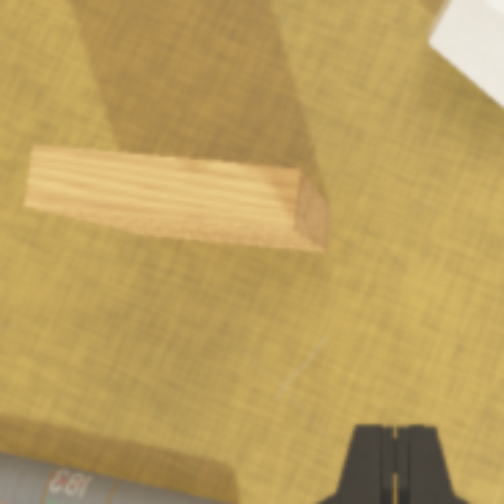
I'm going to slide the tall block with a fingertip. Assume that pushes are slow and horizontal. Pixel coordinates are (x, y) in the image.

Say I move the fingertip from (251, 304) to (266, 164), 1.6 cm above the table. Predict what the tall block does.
It slides, and turns counterclockwise by about 30° (seen from above).
